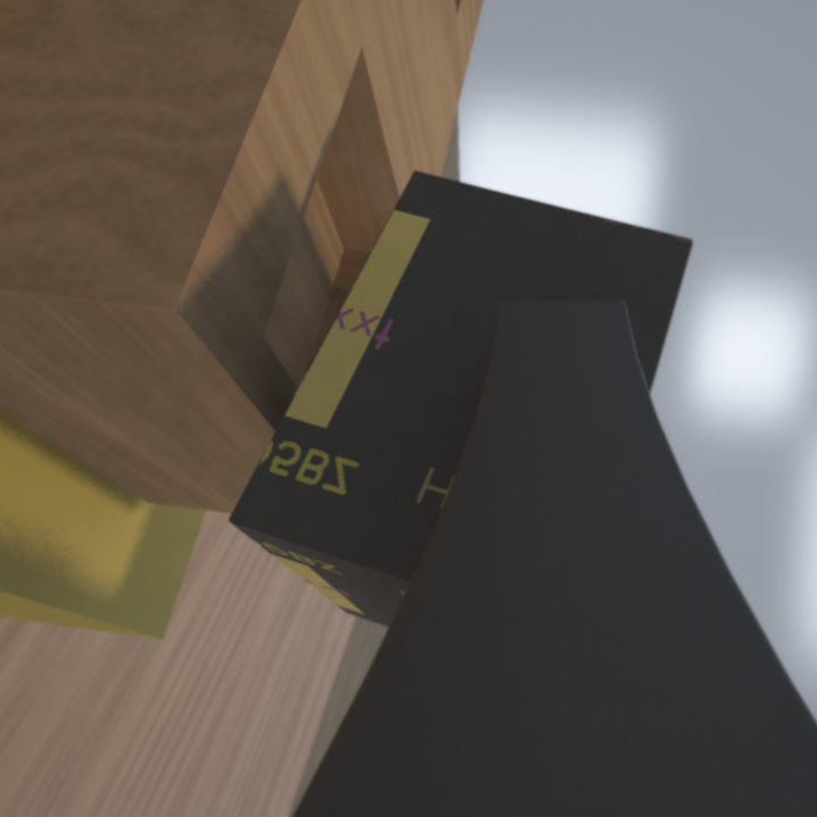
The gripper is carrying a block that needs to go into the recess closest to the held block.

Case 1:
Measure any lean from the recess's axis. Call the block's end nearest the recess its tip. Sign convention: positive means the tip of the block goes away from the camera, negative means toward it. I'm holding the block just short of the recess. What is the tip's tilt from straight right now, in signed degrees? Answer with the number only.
5

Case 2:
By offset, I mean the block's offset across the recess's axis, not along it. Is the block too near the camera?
Yes

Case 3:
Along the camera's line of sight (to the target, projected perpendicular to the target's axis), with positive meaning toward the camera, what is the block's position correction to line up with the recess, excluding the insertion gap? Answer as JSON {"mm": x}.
{"mm": -15.6}

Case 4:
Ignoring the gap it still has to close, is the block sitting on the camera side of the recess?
Yes

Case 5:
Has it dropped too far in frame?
Yes

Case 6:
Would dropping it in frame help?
No

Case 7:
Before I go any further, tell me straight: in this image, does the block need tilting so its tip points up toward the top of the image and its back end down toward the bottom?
No

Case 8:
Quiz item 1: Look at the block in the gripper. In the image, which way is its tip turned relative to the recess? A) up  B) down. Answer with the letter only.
A
